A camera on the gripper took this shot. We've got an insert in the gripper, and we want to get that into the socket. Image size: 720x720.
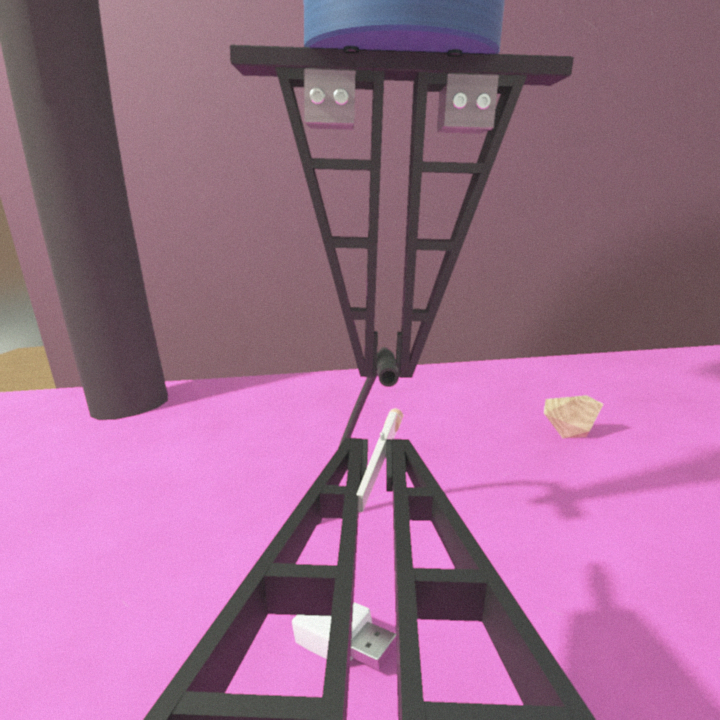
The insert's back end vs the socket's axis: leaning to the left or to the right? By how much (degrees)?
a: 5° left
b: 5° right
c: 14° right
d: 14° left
d
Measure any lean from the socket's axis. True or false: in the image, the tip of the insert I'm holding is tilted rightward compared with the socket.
True
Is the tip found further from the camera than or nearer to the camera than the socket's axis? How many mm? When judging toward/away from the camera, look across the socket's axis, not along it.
2.8 mm further
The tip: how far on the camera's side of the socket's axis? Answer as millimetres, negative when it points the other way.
-2.8
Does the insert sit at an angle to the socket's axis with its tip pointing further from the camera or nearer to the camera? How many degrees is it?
3° further
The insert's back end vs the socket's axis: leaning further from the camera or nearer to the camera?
Nearer
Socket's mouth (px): (388, 377)
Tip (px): (396, 414)
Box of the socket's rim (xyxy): [381, 370, 395, 384]
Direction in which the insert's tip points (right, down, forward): [0.24, -0.32, 0.92]
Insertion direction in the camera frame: [-0.01, -0.33, 0.94]
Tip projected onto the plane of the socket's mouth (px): (390, 383)
